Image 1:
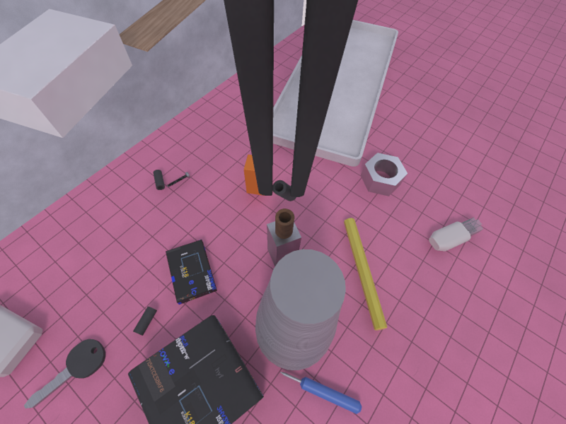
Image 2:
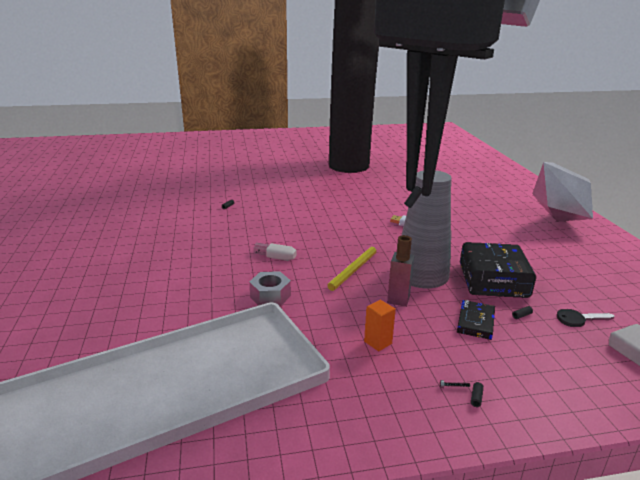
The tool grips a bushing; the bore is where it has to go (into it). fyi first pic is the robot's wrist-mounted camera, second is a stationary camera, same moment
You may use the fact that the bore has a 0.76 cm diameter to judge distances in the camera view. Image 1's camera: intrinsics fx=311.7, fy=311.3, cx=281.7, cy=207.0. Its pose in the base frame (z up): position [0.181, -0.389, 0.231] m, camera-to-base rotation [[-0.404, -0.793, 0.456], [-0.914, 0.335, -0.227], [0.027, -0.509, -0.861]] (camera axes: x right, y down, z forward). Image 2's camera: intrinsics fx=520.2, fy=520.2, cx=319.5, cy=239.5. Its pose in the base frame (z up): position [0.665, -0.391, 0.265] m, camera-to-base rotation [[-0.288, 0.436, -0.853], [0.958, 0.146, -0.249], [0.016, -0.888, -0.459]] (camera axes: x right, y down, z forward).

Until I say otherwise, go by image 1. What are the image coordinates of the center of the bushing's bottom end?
(290, 194)
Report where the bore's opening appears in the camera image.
(284, 216)
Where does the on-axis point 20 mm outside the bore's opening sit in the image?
(286, 199)
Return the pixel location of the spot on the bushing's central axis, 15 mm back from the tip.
(281, 188)
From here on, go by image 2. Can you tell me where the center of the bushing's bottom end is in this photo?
(407, 205)
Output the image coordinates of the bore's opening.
(404, 238)
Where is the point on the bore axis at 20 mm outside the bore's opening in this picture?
(407, 217)
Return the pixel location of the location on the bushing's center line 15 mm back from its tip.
(417, 191)
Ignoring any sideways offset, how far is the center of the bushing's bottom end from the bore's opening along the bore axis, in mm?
29.1 mm
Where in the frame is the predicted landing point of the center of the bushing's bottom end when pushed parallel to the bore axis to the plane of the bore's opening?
(404, 236)
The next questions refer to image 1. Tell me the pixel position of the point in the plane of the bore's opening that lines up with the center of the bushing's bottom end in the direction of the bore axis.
(288, 220)
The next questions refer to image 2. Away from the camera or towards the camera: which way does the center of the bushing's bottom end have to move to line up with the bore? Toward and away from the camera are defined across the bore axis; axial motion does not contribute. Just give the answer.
towards
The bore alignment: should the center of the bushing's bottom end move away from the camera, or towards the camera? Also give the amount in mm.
towards, 3.2 mm
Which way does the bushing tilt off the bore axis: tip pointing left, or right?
left
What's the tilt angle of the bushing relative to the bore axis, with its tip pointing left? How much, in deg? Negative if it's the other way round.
28.7
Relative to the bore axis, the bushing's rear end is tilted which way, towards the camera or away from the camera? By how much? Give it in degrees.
away, 7.6 degrees
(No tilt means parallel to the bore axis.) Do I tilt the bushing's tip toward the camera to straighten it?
No.
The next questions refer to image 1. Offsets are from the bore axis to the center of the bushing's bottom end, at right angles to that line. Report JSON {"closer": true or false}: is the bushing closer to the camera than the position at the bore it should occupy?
{"closer": true}
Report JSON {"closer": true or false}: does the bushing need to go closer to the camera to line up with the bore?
{"closer": false}
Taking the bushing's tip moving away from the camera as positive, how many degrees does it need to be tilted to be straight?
-22.9°
